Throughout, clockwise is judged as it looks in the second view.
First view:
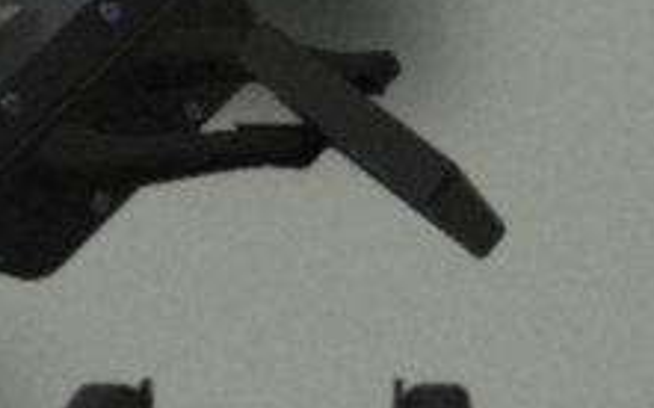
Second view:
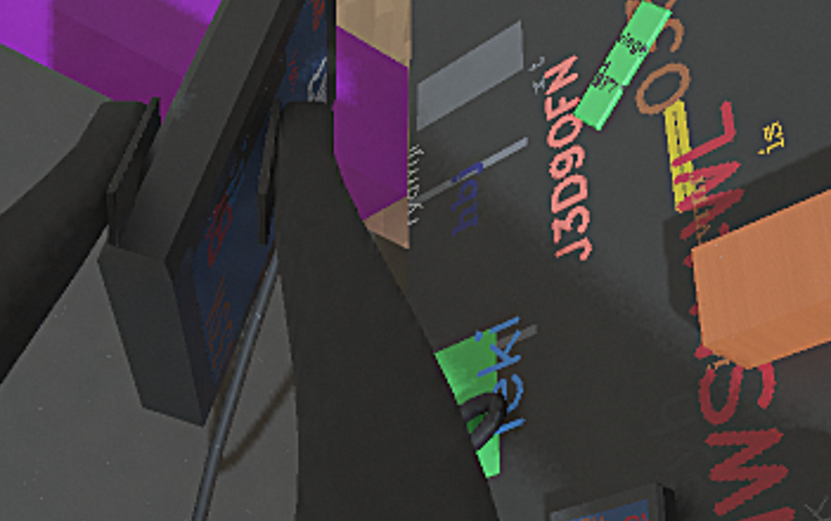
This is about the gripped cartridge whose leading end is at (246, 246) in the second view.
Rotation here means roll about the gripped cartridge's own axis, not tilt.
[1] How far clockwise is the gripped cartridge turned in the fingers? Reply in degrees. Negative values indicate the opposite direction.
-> 18

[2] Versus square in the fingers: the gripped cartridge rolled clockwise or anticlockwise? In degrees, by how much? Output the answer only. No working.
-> Clockwise, 18°
